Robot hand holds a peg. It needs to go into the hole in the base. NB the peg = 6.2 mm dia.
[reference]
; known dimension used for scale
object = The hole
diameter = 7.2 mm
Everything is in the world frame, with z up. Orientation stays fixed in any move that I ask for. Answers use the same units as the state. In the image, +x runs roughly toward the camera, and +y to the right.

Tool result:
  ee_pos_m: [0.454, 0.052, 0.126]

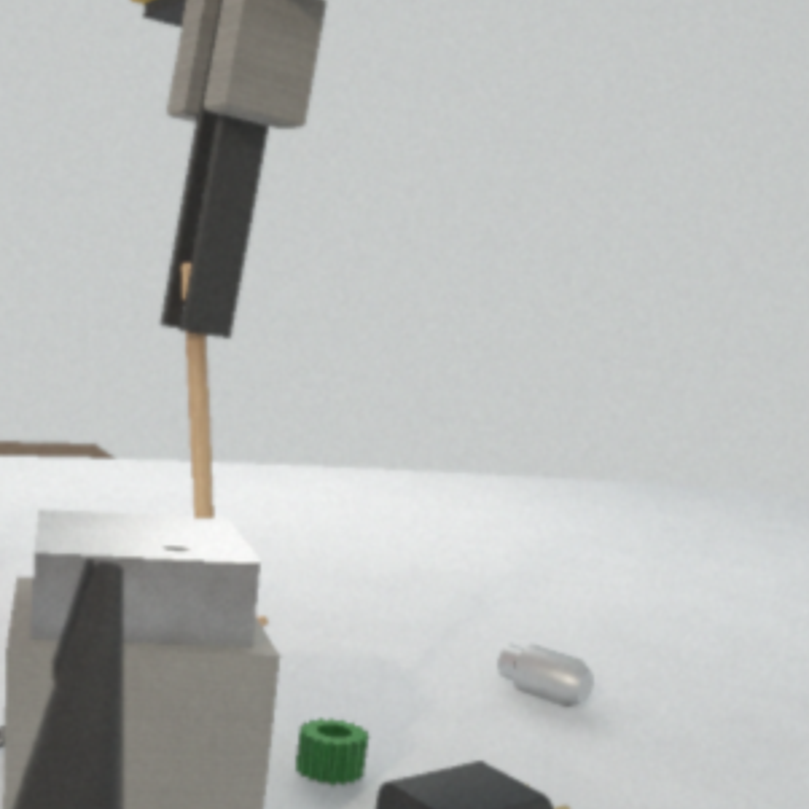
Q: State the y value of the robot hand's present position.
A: 0.052
